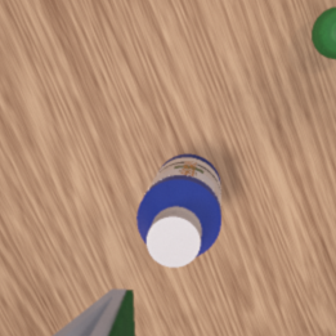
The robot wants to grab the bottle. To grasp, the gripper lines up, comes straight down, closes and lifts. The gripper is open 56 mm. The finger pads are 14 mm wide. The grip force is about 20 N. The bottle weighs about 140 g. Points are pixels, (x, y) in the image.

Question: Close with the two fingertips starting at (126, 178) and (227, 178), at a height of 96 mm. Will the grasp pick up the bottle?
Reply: No
